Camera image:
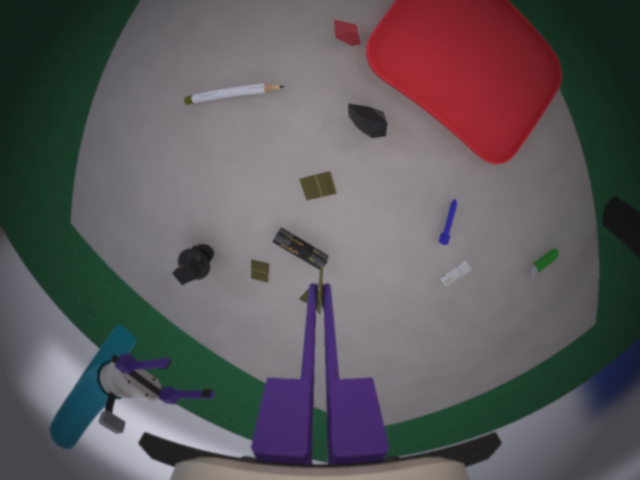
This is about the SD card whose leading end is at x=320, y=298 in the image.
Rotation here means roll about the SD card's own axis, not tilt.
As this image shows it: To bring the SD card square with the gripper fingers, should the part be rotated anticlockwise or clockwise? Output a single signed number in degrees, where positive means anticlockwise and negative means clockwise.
+4
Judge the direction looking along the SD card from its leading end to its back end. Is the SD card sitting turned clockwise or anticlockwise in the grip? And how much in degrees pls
anticlockwise, 4°
